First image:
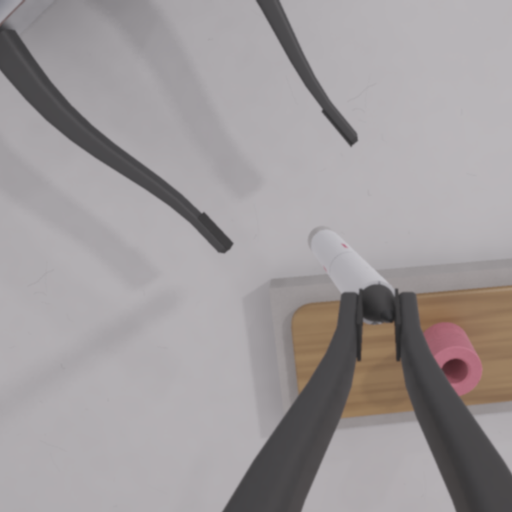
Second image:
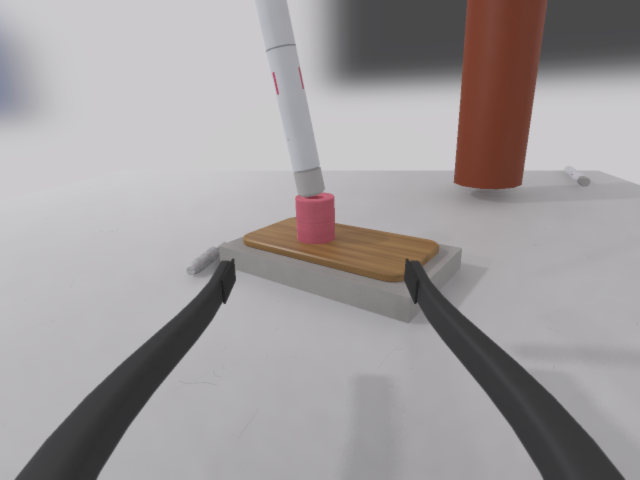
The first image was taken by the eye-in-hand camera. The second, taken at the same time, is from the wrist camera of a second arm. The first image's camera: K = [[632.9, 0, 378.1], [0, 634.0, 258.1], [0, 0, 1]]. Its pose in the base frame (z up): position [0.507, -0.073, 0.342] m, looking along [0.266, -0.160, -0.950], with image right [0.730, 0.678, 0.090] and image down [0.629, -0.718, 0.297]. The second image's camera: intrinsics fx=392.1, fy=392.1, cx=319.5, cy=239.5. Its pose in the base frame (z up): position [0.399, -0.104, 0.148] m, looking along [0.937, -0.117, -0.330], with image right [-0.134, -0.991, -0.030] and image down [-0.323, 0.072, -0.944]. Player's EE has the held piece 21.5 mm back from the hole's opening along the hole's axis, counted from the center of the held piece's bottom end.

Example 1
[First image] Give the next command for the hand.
Swing the held piece's tail end 9 deg left and 3 deg to the far side, pivoting on its leading end. Move the held piece 36 mm right and 82 mm to the far side. Then slide it straight in.
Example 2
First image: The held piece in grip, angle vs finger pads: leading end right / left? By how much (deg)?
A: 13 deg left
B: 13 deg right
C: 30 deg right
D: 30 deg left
A
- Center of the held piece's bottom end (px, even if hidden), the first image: (321, 239)
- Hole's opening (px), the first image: (455, 372)
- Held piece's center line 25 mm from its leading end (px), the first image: (332, 252)
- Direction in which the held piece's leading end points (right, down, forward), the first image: [-0.23, -0.20, 0.95]
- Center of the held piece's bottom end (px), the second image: (312, 193)
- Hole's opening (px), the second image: (314, 196)
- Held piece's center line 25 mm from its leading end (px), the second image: (298, 129)
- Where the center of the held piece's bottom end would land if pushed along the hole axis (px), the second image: (313, 244)
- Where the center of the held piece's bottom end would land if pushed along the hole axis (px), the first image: (321, 225)
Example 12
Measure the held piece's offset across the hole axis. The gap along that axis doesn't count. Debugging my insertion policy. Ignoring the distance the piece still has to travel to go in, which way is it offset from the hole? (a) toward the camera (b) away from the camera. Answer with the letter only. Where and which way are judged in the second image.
a
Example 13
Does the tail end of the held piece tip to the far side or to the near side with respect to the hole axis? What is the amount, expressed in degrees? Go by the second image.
1 deg to the far side
